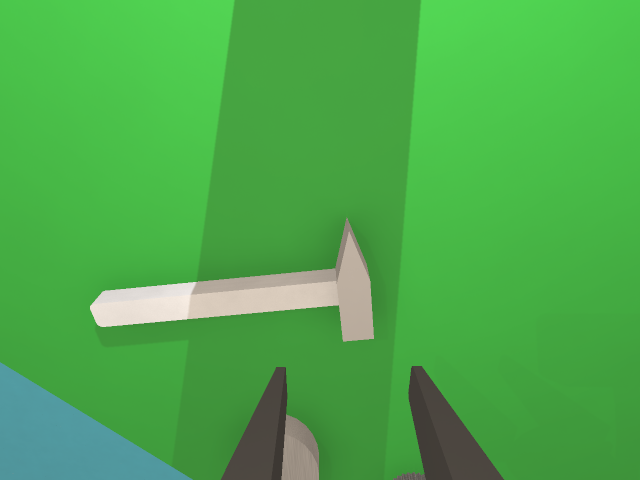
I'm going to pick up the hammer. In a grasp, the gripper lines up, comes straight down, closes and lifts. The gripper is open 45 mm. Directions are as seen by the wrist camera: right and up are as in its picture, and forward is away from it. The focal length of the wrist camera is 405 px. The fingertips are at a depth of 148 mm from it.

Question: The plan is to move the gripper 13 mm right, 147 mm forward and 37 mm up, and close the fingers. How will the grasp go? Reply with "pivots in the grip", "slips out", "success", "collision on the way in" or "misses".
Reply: success
